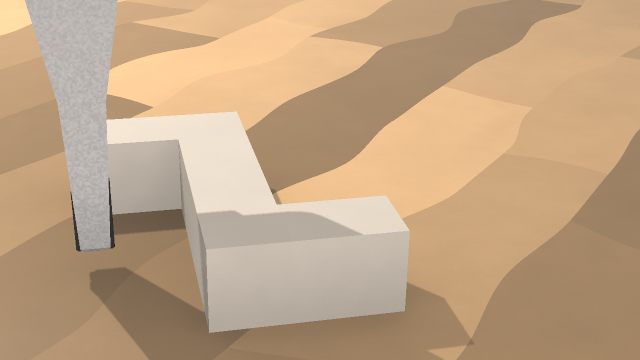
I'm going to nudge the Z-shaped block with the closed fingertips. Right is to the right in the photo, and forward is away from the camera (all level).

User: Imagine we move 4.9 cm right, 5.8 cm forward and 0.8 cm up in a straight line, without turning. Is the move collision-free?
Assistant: No.
